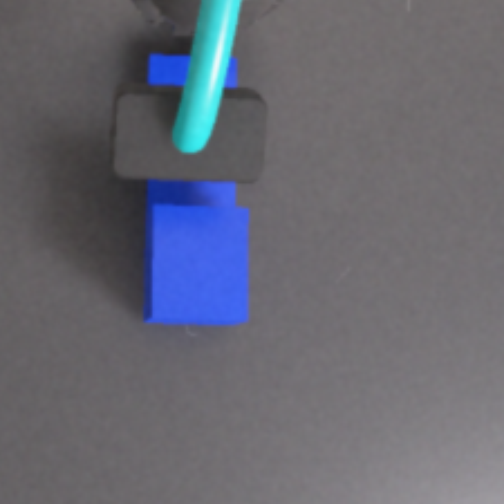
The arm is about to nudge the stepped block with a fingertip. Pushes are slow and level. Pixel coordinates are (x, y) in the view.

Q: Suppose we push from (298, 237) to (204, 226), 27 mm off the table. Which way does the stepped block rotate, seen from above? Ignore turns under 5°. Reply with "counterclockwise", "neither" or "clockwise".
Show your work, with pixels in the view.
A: In the view, it goes mostly left.
The center of mass is at (193, 229).
The push's line passes through the center of mass.
Pushing left, through the center of mass, slides it with almost no turn.
Answer: neither
